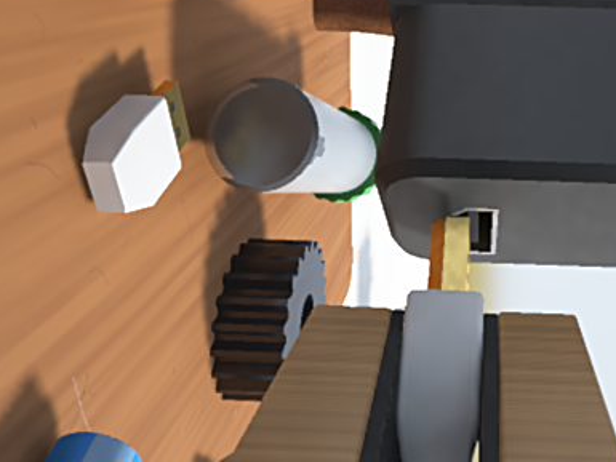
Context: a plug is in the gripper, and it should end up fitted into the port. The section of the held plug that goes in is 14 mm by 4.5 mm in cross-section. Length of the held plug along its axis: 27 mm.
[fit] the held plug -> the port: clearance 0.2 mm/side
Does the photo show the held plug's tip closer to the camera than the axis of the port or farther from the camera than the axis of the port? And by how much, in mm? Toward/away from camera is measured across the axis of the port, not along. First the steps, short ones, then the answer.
Tip at [451, 236], port at [473, 232]
Gap along the axis ≈ 1.6 mm
Pushed straight in, it lands at [452, 225]
Its miss has a component of 6.1 px closer to the camera
Scale that way ≈ 2.92 px/mm
Offset = 6.1 / 2.92 = 2.1 mm
=> closer, 2.1 mm
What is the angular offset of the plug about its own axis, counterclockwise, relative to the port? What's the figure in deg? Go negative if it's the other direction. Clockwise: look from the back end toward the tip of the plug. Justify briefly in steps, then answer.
Across its tip, its midline runs from [433, 236] to [469, 237]
Matched to the port, that would run from [433, 236] to [469, 237]
So it's rolled about 0°
=> 0
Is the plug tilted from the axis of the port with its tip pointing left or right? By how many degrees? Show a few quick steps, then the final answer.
Tip at [451, 236]
20 mm back along its center line: [441, 414]
If it were straight, that would be at [440, 414]
The difference has a component of 0.8 px right
At about 9.26 px/mm, that's 0.8 / 9.26 = 0.1 mm
Its back end leans asin(0.1 / 20) = 0° that way
=> 0°
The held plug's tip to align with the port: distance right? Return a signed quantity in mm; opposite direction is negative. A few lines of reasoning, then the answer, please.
Tip at [451, 236], port at [473, 232]
Gap along the axis ≈ 1.6 mm
Pushed straight in, it lands at [452, 225]
Its miss has a component of 20.9 px left
Scale that way ≈ 7.8 px/mm
Offset = 20.9 / 7.8 = 2.7 mm
=> +2.7
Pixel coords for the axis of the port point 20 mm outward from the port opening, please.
[465, 402]
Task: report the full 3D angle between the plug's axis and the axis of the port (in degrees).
0°
